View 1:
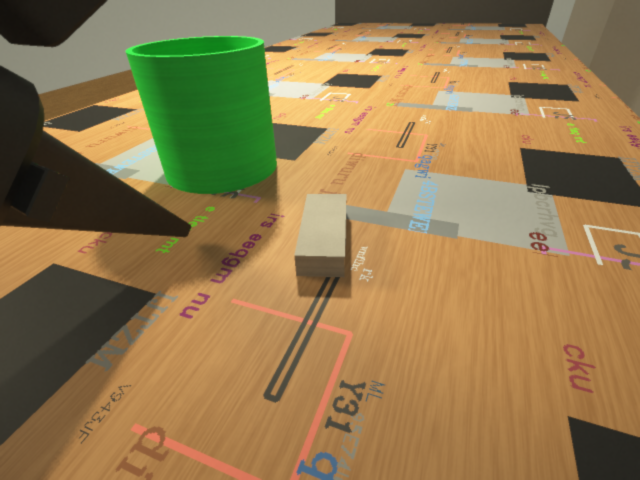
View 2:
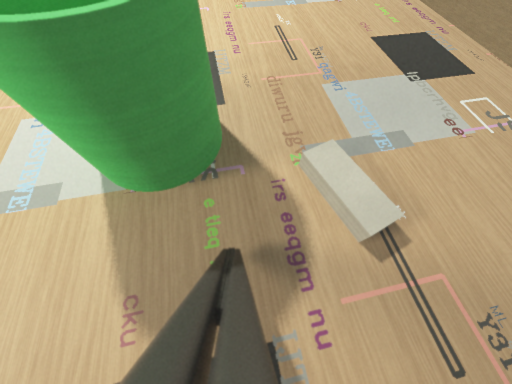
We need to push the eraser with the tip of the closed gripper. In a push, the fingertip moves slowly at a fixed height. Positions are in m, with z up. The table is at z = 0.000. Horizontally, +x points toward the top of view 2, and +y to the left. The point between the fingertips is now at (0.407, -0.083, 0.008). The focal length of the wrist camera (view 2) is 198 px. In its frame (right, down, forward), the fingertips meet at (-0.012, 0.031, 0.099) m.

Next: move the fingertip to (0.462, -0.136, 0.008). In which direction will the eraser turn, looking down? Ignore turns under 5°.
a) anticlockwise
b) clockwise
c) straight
b

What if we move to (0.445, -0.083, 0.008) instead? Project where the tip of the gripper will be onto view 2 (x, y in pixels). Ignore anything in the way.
(235, 186)

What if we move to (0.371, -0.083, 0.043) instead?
(212, 370)

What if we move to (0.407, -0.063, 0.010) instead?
(191, 253)

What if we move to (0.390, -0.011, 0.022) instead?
(41, 291)
